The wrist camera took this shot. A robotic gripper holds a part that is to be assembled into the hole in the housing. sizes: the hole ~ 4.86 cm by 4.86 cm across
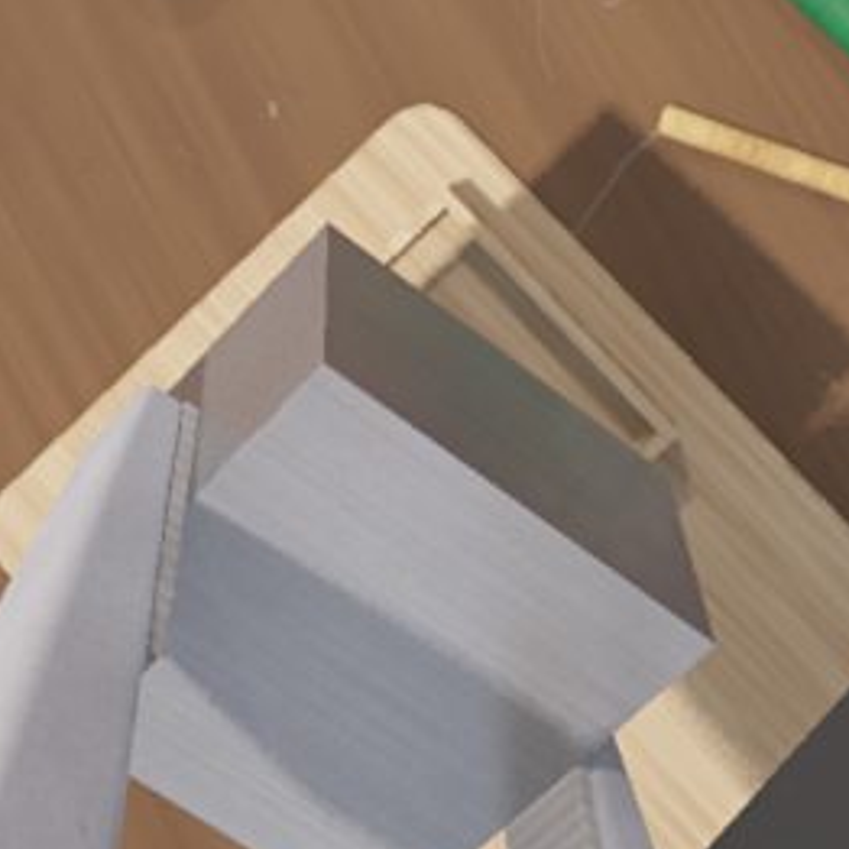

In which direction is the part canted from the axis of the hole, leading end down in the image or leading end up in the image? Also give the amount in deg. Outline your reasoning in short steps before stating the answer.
Leading end at x=355, y=496
20 mm back along its center line: x=356, y=634
If it were straight, that would be at x=325, y=549
The difference has a component of 89.9 px down in the image
At about 11.21 px/mm, that's 89.9 / 11.21 = 8.0 mm
Its tail end leans asin(8.0 / 20) = 24° that way, so its leading end points up in the image
So: Up, 24°

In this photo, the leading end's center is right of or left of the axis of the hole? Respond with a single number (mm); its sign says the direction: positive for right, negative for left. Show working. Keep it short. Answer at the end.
Leading end at x=355, y=496, hole at x=440, y=423
Gap along the axis ≈ 96.9 mm
Pushed straight in, it lands at x=436, y=350
Its miss has a component of 3.9 px left
Scale that way ≈ 6.26 px/mm
Offset = 3.9 / 6.26 = 0.6 mm
So: -0.6

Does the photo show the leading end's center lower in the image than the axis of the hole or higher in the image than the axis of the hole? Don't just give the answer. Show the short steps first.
Leading end at x=355, y=496, hole at x=440, y=423
Gap along the axis ≈ 96.9 mm
Pushed straight in, it lands at x=436, y=350
Its miss has a component of 72.4 px up in the image
Scale that way ≈ 6.32 px/mm
Offset = 72.4 / 6.32 = 11.5 mm
So: Higher

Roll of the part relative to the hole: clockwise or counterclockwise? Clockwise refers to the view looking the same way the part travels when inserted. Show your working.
Across its leading end, its midline runs from x=181, y=375 to x=518, y=609
Matched to the hole, that would run from x=193, y=364 to x=506, y=619
So it's rolled about 4° counterclockwise
So: Counterclockwise

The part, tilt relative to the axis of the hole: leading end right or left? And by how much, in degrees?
Left, 7°

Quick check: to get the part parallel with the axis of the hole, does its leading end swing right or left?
Right

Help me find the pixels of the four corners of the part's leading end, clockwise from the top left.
x=327, y=220, x=666, y=473, x=379, y=736, x=47, y=518

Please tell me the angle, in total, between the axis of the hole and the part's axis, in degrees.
25°

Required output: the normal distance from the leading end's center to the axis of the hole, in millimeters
11.5 mm
